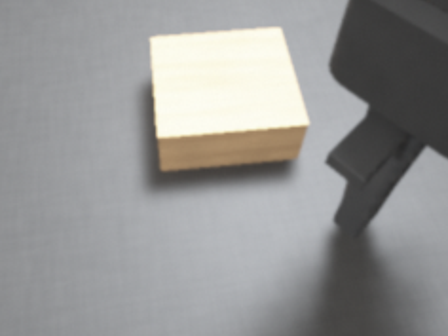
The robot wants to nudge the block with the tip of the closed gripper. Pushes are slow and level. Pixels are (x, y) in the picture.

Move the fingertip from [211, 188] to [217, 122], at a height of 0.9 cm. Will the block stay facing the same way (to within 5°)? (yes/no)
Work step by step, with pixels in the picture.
In the picture, it goes mostly up.
The center of mass is at [222, 96]. Projected to the push's height, it's at [222, 104].
The push's line passes through the center of mass.
Pushing up, through the center of mass, slides it with almost no turn.
Answer: yes
